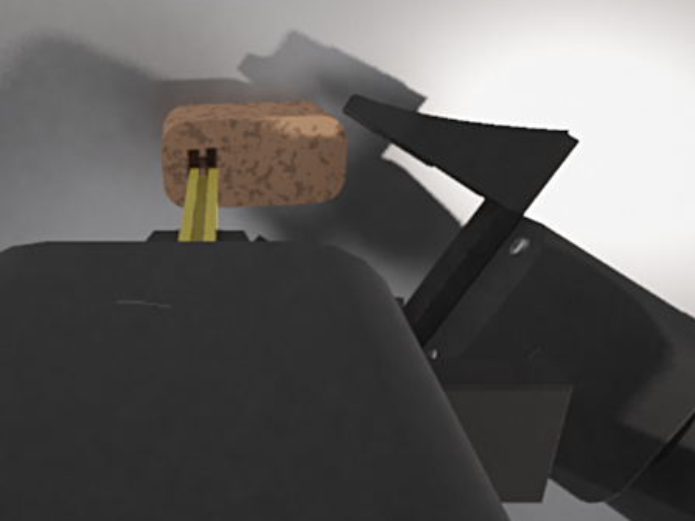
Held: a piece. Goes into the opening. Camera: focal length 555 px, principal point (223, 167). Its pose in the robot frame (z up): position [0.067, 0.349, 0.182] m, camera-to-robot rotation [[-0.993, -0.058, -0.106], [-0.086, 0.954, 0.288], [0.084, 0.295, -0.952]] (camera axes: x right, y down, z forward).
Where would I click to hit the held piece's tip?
(204, 180)
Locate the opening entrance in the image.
(203, 163)
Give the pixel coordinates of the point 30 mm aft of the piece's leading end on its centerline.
(199, 230)
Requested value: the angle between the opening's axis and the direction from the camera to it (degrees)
17 deg
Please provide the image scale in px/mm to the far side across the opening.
3.4
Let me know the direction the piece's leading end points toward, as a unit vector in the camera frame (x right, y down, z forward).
[0.00, -0.34, 0.94]
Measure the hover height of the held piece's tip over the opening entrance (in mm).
10.4 mm
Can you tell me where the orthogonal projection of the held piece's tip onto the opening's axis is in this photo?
(204, 174)
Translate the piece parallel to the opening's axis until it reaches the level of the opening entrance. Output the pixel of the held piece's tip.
(202, 169)
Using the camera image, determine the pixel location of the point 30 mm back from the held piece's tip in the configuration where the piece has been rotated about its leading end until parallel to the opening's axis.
(211, 224)
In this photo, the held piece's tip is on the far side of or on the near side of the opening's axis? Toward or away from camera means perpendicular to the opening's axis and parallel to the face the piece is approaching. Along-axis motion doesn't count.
far side
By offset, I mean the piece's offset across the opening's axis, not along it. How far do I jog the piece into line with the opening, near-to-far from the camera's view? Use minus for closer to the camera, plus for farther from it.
-1.7 mm
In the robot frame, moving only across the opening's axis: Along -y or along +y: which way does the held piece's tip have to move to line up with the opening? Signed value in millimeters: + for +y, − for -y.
-1.8
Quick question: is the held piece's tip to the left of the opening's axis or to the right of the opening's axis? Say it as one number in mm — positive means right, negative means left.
-0.5
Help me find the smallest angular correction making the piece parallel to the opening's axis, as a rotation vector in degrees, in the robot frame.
[3, -5, 0]
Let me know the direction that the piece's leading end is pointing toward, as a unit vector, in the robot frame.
[-0.08, -0.05, -1.00]
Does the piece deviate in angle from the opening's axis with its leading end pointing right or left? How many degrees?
right, 5 deg
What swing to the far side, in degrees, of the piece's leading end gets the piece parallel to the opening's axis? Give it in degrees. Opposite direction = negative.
+2
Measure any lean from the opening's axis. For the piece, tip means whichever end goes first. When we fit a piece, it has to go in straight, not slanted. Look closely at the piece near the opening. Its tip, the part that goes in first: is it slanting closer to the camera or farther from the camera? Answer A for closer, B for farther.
A
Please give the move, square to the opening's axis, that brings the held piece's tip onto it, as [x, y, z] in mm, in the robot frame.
[-0.1, -1.8, 0.0]
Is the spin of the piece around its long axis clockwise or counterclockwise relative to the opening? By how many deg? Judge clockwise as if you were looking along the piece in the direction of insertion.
clockwise, 1 deg
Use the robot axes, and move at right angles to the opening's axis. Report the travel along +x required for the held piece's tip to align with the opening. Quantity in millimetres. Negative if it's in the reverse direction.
-0.1
